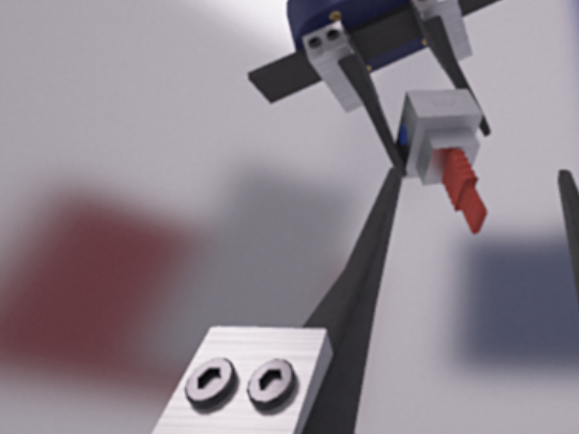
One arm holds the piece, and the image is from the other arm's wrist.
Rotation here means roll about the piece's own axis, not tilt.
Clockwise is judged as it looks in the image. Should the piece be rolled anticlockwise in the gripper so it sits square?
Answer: Yes

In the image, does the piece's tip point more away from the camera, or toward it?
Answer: Toward

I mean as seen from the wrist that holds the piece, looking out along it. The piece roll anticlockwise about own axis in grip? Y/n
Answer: Yes

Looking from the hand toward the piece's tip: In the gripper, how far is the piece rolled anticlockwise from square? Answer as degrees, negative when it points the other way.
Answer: 30.1
